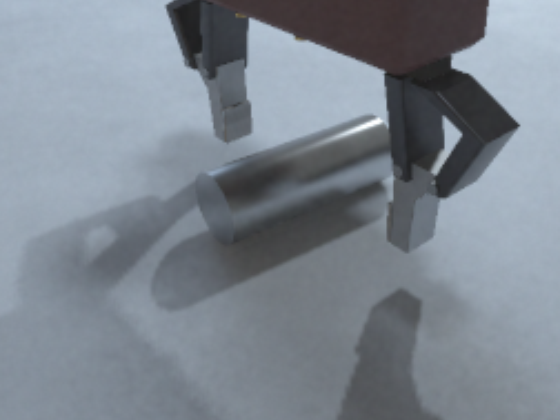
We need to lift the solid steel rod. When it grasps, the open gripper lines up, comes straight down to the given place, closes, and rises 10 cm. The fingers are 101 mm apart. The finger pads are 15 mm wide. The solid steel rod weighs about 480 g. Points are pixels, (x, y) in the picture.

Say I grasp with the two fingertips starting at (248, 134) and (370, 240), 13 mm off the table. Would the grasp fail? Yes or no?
No
